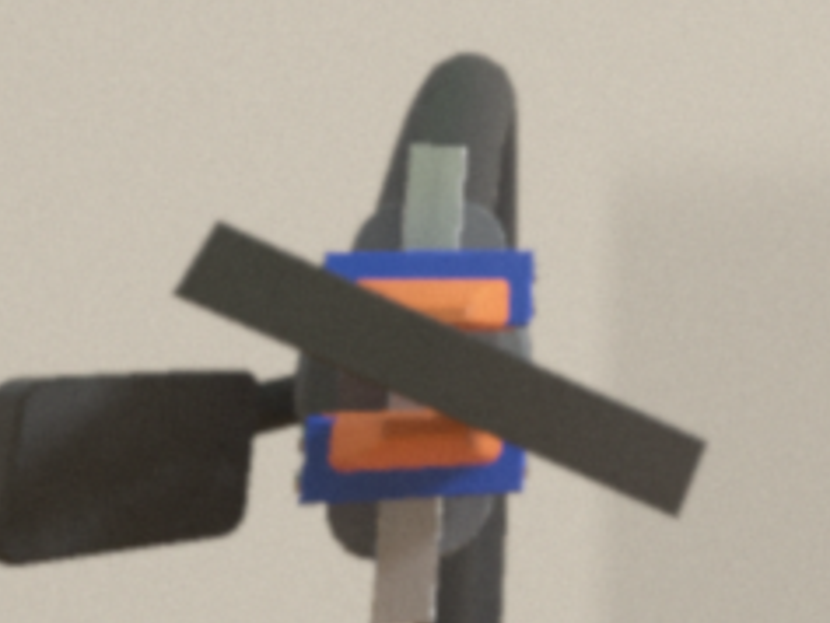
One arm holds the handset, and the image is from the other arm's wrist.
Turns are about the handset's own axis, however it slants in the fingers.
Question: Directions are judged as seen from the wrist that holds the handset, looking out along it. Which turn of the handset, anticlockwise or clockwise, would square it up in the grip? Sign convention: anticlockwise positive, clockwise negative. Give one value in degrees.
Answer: -24
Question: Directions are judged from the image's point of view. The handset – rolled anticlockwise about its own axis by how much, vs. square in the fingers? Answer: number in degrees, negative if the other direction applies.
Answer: -24
